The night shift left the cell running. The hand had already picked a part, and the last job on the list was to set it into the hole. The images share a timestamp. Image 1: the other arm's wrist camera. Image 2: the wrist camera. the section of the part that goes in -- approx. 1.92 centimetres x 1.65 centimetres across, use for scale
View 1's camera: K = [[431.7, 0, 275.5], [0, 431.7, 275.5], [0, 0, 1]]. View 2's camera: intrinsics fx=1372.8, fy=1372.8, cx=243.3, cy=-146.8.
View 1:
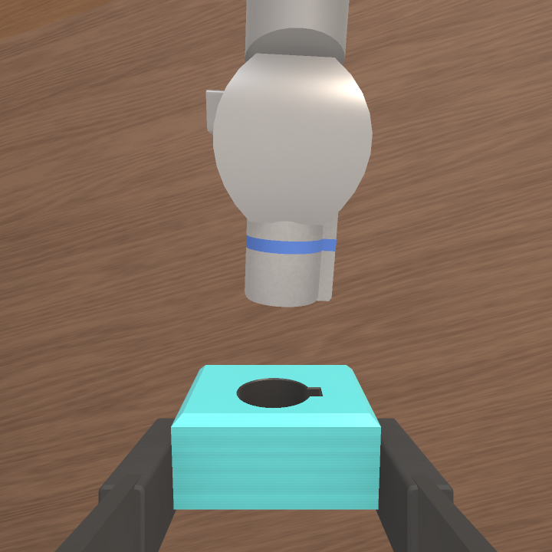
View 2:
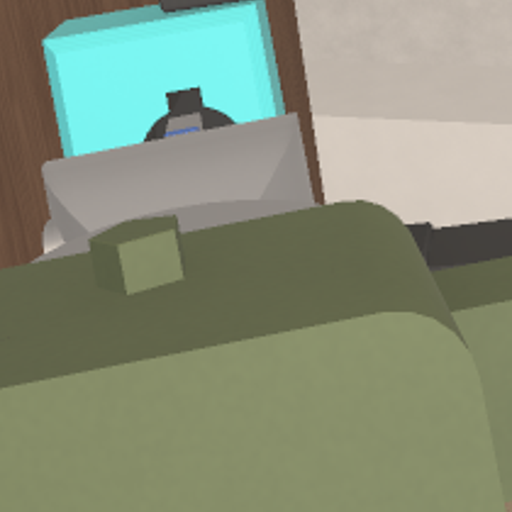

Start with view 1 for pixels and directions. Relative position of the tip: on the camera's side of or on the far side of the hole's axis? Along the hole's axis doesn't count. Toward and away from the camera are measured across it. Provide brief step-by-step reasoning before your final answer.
View 1: tip at (281, 296), hole at (273, 391)
View 2: tip at (199, 192), hole at (196, 162)
Let g be the gap along the axis, d the offset away from view 1's camera, and s the offset to the right in view 1
s ≈ 1.8 mm
In view 1 it looks 20.5 mm out along the axis: 0.92 g + 0.39 d = 20.5
In view 2 it looks 1.9 mm across the axis (right is positive): -0.86 d - 0.51 s = 1.9
Solving: g = 23.7 mm, d = -3.3 mm
Answer: camera's side

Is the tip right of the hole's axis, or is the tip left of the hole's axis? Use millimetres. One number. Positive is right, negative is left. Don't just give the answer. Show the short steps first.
Tip at (281, 296), hole at (273, 391)
Gap along the axis ≈ 23.7 mm
Pushed straight in, it lands at (281, 397)
Its miss has a component of 7.6 px right
Scale that way ≈ 4.26 px/mm
Offset = 7.6 / 4.26 = 1.8 mm
Answer: 1.8

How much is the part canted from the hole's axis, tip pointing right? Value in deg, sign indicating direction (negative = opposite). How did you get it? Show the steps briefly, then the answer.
Tip at (281, 296)
50 mm back along its center line: (294, 53)
If it were straight, that would be at (281, 59)
The difference has a component of 11.8 px right
At about 4.93 px/mm, that's 11.8 / 4.93 = 2.4 mm
Its rear end leans asin(2.4 / 50) = 3° that way, so its tip points left
Answer: -3

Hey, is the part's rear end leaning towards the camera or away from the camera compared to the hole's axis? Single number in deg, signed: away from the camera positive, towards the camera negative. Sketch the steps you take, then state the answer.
Tip at (281, 296)
50 mm back along its center line: (294, 53)
If it were straight, that would be at (281, 59)
The difference has a component of 7.8 px towards the camera
At about 1.81 px/mm, that's 7.8 / 1.81 = 4.3 mm
Its rear end leans asin(4.3 / 50) = 5° that way, so its tip points away from the camera
Answer: -5

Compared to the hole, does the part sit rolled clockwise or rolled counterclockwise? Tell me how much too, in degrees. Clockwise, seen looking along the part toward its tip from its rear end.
counterclockwise, 1°
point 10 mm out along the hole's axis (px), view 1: (273, 351)
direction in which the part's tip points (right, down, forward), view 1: [-0.05, 0.97, 0.22]
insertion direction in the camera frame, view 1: [0.00, 0.99, 0.14]
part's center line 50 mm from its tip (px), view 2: (188, 307)
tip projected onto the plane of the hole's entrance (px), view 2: (214, 147)
